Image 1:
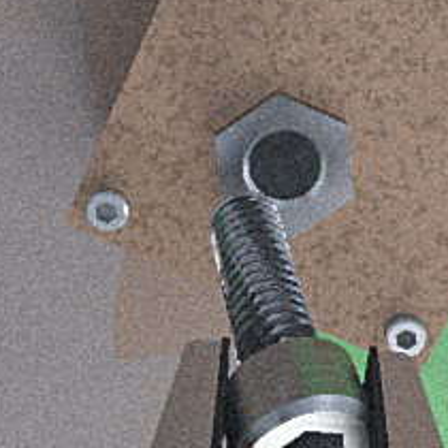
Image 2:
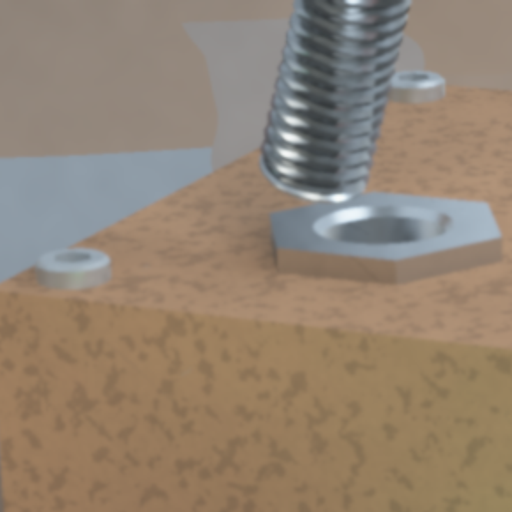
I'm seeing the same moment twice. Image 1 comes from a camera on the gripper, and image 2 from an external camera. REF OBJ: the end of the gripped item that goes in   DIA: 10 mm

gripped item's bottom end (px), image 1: (242, 216)
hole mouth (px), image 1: (284, 167)
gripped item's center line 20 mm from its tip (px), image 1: (275, 338)
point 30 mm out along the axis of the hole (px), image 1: (286, 287)
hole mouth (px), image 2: (384, 224)
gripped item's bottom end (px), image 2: (312, 175)
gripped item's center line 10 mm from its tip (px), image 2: (334, 77)
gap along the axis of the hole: 5.9 mm
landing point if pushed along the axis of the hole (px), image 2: (314, 240)
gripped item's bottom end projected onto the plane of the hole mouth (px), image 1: (244, 196)

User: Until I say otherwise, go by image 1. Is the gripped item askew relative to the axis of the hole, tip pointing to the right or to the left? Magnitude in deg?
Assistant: left, 15 deg

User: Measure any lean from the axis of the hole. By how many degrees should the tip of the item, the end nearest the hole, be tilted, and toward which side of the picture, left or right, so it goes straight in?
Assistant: 15° to the right

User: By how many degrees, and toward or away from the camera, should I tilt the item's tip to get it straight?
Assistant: 15 degrees, away from the camera.

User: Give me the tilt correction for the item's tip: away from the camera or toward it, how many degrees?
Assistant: Away from the camera, 15°

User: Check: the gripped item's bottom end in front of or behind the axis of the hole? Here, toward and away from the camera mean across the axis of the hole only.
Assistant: behind

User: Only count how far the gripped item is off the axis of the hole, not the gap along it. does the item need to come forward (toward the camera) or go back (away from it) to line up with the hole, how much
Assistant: forward, 4.9 mm
